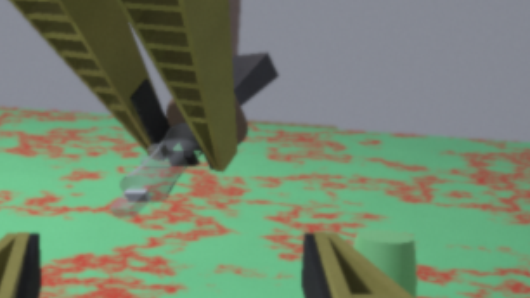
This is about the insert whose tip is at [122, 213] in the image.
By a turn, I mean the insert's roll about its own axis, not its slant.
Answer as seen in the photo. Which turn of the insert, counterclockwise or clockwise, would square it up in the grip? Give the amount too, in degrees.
Clockwise, 11°
